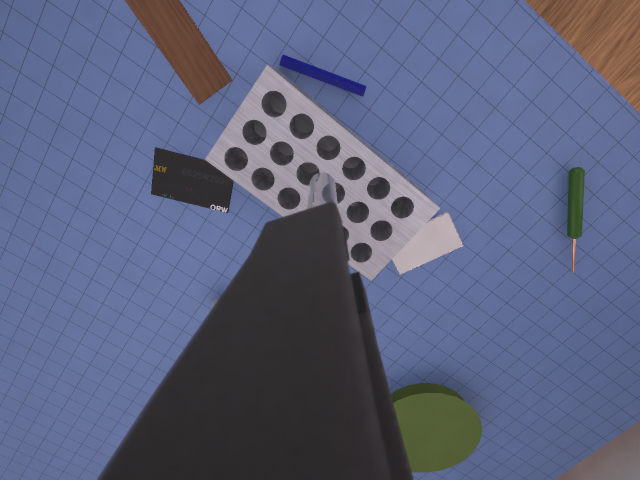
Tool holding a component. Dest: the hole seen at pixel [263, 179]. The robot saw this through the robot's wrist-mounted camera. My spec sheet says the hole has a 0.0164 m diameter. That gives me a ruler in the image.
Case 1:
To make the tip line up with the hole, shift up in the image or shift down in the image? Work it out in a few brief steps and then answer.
Tip at (322, 184), hole at (263, 179)
Gap along the axis ≈ 70.6 mm
Pushed straight in, it lands at (323, 159)
Its miss has a component of 19.6 px up in the image
Scale that way ≈ 1.43 px/mm
Offset = 19.6 / 1.43 = 13.7 mm
Final answer: Down
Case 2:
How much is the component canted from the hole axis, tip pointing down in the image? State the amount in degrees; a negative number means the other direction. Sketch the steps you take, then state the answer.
Tip at (322, 184)
20 mm back along its center line: (322, 197)
If it were straight, that would be at (321, 194)
The difference has a component of 2.5 px down in the image
At about 2.09 px/mm, that's 2.5 / 2.09 = 1.2 mm
Its back end leans asin(1.2 / 20) = 3° that way, so its tip points up in the image
Final answer: -3
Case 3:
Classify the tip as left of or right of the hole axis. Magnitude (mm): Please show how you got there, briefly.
Tip at (322, 184), hole at (263, 179)
Gap along the axis ≈ 70.6 mm
Pushed straight in, it lands at (323, 159)
Its miss has a component of 61.5 px right
Scale that way ≈ 1.43 px/mm
Offset = 61.5 / 1.43 = 43.0 mm
Final answer: Right, 43.0 mm
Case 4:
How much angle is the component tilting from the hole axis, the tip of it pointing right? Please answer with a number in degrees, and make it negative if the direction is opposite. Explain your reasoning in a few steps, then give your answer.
Tip at (322, 184)
20 mm back along its center line: (322, 197)
If it were straight, that would be at (321, 194)
The difference has a component of 0.8 px right
At about 2.16 px/mm, that's 0.8 / 2.16 = 0.4 mm
Its back end leans asin(0.4 / 20) = 1° that way, so its tip points left
Final answer: -1
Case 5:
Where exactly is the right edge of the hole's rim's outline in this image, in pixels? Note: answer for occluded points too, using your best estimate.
(274, 179)
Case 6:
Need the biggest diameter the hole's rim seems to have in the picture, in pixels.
24 px
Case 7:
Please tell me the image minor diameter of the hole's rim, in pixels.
22 px
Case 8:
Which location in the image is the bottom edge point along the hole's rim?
(263, 190)
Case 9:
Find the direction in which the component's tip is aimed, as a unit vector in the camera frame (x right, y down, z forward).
[0.00, -0.43, 0.90]
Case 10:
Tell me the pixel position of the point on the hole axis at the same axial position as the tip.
(241, 209)
